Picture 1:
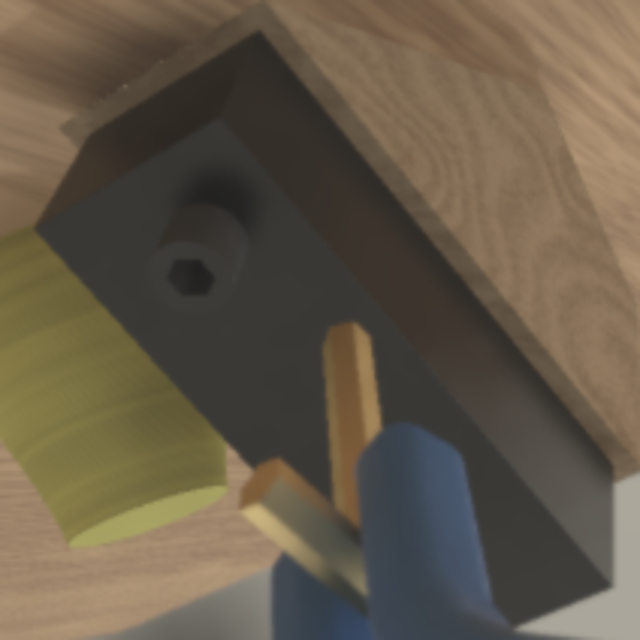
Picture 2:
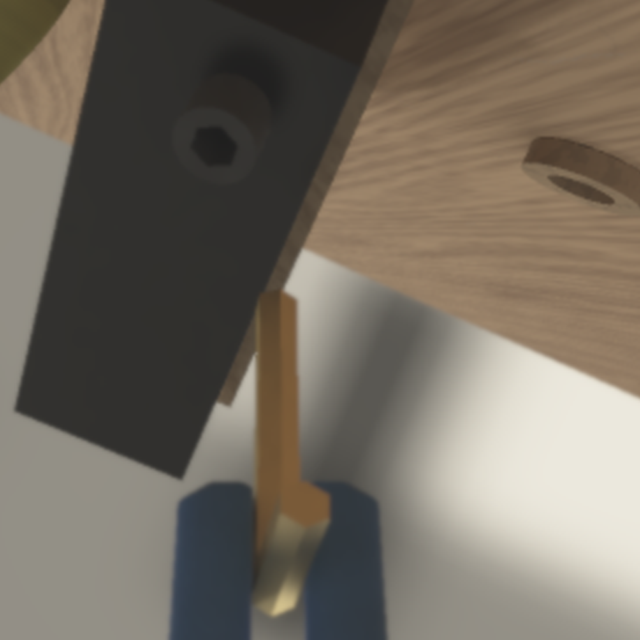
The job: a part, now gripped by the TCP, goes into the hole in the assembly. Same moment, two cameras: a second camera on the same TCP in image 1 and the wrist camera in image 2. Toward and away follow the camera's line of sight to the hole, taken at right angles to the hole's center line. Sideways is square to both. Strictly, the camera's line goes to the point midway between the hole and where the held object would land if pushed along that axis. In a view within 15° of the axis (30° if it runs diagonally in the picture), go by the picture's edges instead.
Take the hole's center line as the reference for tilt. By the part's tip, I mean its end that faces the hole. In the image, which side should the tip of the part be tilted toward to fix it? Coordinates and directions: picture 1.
Right

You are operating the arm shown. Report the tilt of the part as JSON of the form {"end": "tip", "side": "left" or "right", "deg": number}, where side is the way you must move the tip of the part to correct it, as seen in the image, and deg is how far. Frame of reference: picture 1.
{"end": "tip", "side": "right", "deg": 9}

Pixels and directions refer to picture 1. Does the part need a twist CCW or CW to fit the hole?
It needs a 7° twist CW.

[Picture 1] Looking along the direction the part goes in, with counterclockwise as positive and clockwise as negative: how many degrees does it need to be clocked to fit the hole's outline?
-7°

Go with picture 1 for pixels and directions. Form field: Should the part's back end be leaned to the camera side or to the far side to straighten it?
The back end should be leaned 12° to the far side.
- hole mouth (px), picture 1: (190, 277)
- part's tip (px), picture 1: (346, 340)
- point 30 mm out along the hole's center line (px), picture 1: (93, 515)
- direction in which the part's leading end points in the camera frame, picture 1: [-0.08, -0.26, 0.96]
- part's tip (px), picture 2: (276, 302)
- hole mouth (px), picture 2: (214, 146)
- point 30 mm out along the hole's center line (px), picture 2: (106, 355)
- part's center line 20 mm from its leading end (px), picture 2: (276, 460)
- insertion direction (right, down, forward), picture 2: [0.25, -0.72, 0.65]
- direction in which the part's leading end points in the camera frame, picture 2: [0.00, -0.79, 0.61]
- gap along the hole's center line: 4.5 mm
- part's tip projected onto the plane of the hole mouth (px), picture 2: (287, 274)
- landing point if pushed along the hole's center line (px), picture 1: (353, 310)
